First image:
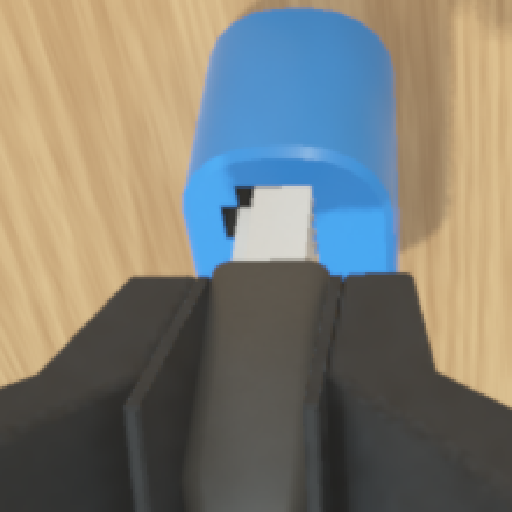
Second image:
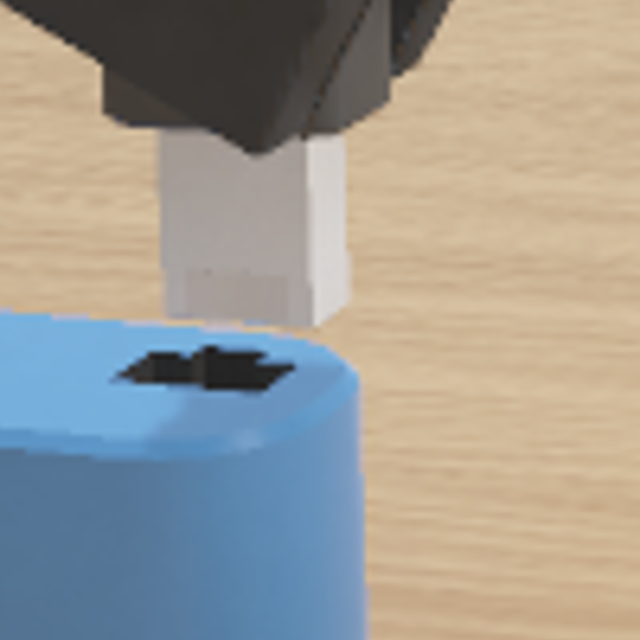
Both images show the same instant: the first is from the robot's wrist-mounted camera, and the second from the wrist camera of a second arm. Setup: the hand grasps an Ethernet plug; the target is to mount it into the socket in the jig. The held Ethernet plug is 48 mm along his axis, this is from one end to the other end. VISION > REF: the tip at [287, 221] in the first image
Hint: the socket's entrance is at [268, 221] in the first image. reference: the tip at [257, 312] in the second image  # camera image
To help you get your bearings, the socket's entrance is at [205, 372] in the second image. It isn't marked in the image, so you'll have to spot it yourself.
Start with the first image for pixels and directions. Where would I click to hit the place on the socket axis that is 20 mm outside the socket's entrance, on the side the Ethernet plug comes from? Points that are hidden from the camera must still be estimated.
[254, 340]
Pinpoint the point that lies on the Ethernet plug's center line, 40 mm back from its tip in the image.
[259, 506]
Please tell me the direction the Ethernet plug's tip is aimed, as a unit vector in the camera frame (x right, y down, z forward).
[-0.02, -0.74, 0.67]
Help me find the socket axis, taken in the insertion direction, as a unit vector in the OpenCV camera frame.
[-0.02, -0.74, 0.67]
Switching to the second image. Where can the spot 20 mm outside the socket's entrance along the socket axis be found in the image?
[194, 114]
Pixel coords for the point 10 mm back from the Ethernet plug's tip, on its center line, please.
[252, 180]
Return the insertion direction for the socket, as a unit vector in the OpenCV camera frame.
[-0.02, 0.97, 0.24]
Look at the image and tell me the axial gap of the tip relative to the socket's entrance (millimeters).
6.3 mm
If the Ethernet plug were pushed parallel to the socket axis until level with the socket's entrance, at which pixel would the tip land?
[260, 393]
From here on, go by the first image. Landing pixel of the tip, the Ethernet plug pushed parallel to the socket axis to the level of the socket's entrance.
[291, 186]
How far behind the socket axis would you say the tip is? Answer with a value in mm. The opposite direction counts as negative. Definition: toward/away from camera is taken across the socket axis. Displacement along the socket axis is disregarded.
-6.5
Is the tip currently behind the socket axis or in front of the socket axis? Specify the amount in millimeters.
In front, 6.5 mm
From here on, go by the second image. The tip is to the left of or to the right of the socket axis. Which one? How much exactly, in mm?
Right, 3.9 mm
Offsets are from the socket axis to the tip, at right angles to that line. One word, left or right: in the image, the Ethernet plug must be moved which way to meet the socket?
left
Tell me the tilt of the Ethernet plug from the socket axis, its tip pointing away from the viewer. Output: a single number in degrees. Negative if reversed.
0.0
